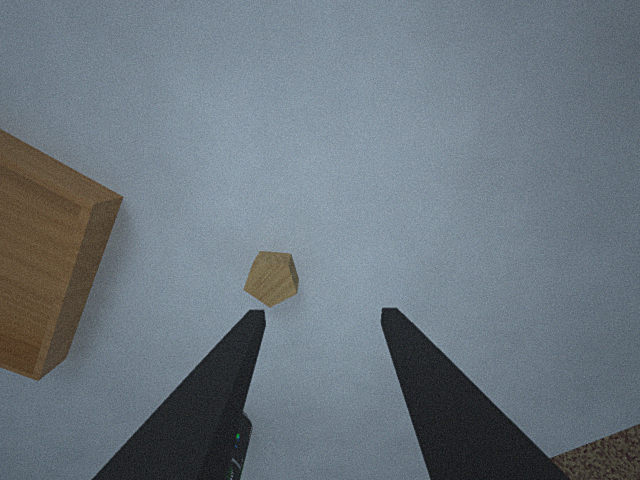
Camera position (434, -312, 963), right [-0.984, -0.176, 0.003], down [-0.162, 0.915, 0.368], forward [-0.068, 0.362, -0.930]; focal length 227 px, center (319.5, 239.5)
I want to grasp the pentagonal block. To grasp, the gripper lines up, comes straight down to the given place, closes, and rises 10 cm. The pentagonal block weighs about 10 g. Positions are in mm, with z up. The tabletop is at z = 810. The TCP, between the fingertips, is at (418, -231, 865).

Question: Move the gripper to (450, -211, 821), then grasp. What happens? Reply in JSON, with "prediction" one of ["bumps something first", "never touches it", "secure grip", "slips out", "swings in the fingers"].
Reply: {"prediction": "secure grip"}
